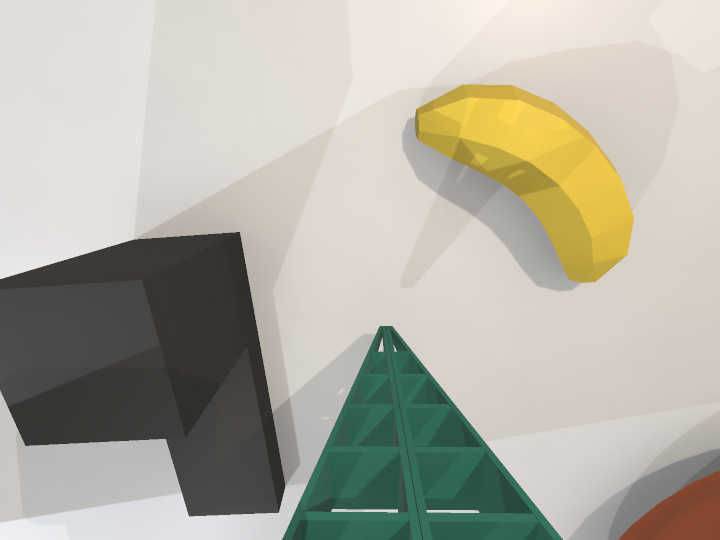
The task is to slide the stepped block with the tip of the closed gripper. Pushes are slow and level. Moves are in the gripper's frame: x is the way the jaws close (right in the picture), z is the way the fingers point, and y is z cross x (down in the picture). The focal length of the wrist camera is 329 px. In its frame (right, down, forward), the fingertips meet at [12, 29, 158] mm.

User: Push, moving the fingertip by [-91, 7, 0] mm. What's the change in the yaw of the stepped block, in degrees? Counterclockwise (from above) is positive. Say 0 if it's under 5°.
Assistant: 0

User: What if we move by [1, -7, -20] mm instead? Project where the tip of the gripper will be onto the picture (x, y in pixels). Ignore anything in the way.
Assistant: [391, 338]

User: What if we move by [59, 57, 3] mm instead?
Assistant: [494, 424]
